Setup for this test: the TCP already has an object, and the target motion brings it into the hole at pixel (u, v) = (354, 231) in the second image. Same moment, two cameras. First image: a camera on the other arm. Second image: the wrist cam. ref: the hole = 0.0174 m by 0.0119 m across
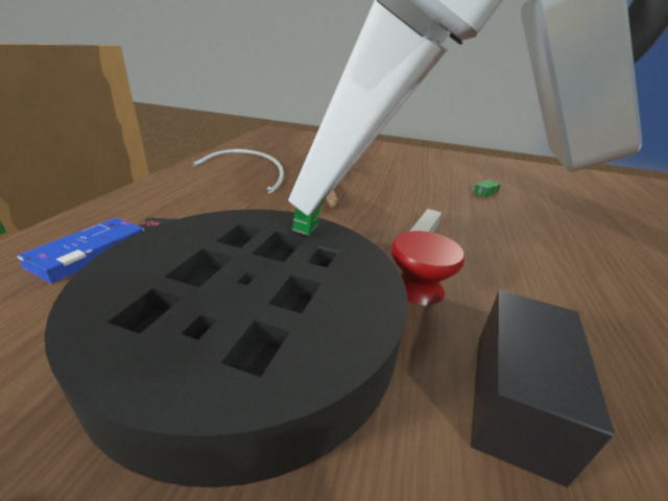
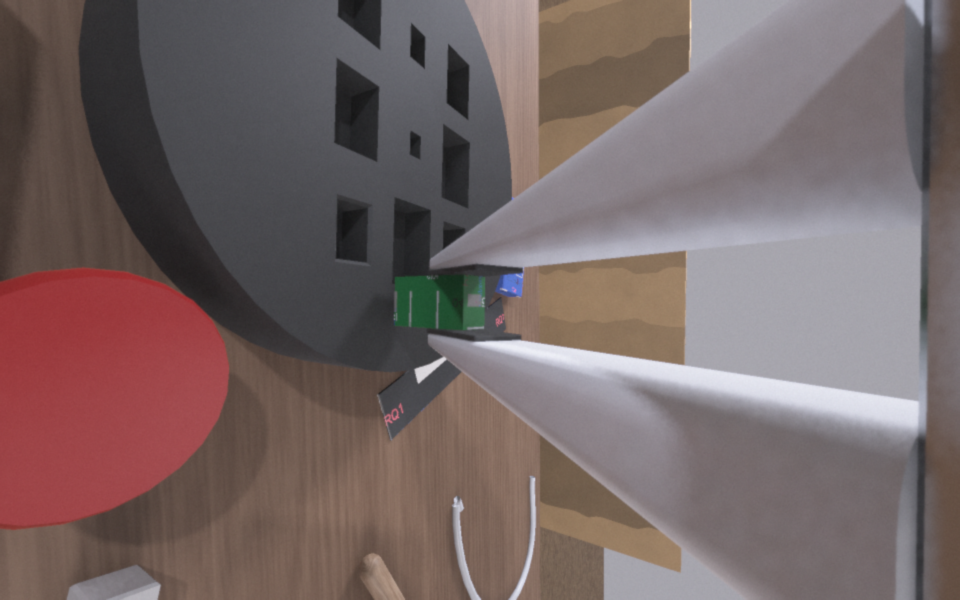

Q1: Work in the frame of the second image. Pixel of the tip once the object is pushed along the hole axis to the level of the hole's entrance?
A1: (397, 301)

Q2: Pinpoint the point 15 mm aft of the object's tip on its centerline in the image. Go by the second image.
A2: (439, 302)

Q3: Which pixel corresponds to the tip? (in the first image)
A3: (305, 227)

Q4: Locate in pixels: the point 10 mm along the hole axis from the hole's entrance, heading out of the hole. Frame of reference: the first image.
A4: (323, 240)

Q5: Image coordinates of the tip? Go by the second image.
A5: (406, 301)

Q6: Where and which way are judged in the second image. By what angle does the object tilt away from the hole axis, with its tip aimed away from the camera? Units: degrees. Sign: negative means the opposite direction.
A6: 6

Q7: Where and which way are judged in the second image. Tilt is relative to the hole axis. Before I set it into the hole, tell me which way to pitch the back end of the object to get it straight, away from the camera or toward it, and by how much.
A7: Away from the camera by 6°

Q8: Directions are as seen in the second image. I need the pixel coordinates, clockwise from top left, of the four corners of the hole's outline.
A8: (339, 198), (370, 207), (369, 262), (337, 258)

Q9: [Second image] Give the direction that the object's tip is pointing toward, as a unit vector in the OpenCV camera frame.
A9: [-0.81, -0.01, 0.59]

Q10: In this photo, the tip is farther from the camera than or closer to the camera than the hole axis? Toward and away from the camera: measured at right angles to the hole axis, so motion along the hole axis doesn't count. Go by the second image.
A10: farther

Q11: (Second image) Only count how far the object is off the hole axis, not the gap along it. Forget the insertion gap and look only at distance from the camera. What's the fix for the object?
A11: Move it toward the camera.

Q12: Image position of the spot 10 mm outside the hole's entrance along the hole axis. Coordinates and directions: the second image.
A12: (379, 229)

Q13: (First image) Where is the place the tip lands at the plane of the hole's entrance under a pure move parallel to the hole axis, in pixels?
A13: (305, 233)

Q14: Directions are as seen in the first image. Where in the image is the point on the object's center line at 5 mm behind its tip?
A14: (306, 220)

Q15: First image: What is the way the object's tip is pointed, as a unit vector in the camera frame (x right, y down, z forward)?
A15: [-0.16, 0.82, 0.55]

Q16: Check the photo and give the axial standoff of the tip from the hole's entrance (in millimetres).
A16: 4.1

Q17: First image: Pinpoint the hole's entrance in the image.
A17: (322, 256)
